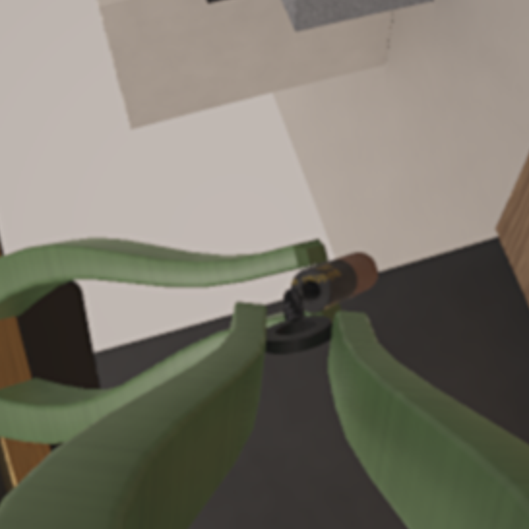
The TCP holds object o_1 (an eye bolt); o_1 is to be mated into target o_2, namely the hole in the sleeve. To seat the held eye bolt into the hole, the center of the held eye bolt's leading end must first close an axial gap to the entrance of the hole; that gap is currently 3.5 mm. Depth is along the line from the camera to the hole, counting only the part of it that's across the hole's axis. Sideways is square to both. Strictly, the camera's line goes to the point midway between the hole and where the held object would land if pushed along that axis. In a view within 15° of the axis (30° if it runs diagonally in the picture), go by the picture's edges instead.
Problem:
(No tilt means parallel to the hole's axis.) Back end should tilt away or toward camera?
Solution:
away
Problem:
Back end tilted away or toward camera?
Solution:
toward
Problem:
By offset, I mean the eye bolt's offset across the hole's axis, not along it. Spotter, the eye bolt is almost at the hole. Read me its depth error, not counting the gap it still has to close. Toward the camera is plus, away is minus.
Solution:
-3 mm
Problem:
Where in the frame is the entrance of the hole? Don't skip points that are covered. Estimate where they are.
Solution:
(310, 290)
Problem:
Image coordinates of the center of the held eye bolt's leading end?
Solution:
(292, 296)
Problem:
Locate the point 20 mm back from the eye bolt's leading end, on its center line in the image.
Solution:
(295, 324)
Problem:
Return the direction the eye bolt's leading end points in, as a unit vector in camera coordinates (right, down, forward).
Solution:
[0.03, -0.20, 0.98]
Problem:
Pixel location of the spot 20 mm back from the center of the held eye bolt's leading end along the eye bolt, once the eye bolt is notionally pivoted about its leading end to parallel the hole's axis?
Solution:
(249, 313)
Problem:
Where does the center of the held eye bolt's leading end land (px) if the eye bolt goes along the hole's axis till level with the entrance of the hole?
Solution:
(299, 294)
